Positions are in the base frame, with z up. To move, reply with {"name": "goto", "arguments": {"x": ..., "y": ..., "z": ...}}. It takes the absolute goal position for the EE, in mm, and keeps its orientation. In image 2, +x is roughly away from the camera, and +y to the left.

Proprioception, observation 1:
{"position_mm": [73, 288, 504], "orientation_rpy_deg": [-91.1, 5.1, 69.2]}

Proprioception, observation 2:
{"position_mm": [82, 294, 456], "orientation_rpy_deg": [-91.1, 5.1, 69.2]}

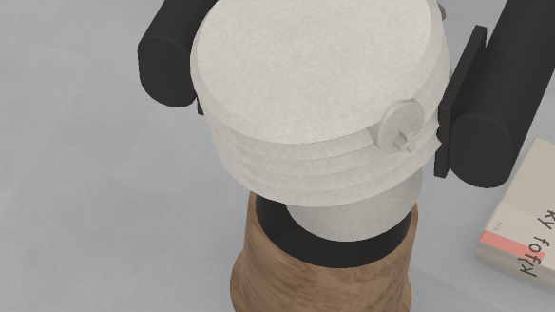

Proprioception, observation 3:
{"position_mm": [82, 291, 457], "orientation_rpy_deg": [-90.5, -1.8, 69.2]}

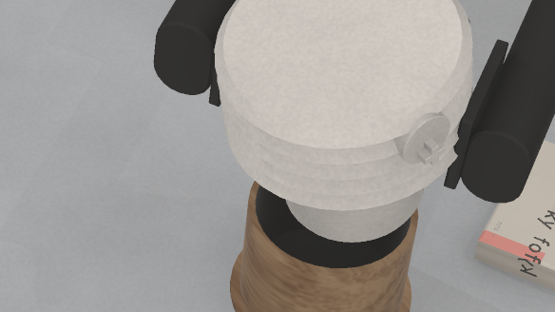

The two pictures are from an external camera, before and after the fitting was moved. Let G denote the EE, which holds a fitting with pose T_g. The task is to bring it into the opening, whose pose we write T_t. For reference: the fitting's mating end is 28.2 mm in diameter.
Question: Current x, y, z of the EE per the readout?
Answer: [82, 291, 457]
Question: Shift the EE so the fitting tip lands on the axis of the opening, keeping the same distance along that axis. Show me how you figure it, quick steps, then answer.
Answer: Now at [82, 291, 457]
Move by [2, 3, 0]
x: 82 + 2 = 84
y: 291 + 3 = 294
z: 457 + 0 = 457
Answer: {"name": "goto", "arguments": {"x": 84, "y": 294, "z": 457}}
